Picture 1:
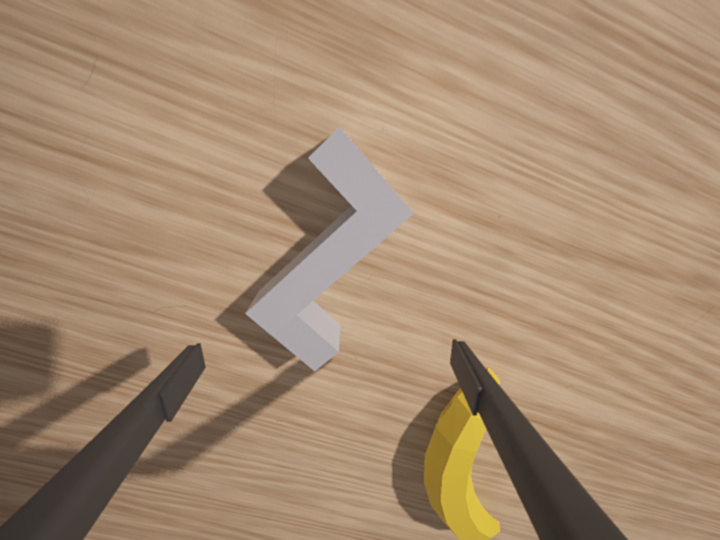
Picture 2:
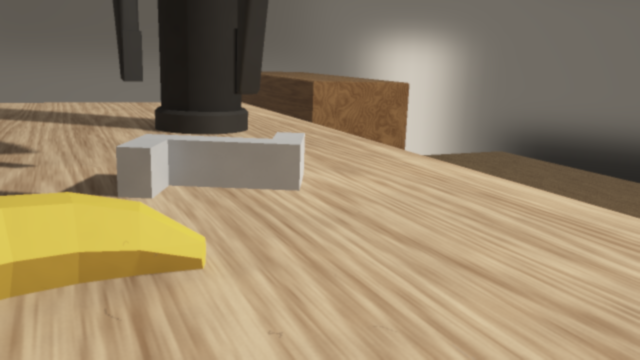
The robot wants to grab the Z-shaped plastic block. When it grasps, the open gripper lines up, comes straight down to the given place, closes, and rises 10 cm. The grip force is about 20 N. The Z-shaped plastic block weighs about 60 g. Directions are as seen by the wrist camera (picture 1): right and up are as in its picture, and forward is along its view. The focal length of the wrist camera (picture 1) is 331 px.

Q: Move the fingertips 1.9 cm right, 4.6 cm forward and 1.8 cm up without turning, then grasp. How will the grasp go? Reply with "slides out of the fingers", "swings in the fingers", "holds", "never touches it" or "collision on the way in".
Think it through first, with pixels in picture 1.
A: Open fingertips: (279, 299) and (462, 297)
Their height above the table: 0.7 cm
Way in: a finger hits the Z-shaped plastic block at (267, 306).
Answer: collision on the way in

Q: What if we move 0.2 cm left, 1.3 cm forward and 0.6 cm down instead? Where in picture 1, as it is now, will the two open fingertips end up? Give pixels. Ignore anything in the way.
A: (214, 360) and (438, 356)

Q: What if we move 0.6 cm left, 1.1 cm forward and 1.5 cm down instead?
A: (202, 383) and (430, 378)

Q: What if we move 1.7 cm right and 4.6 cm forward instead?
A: (275, 333) and (458, 330)

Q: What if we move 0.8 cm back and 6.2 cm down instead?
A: (193, 525) and (456, 518)
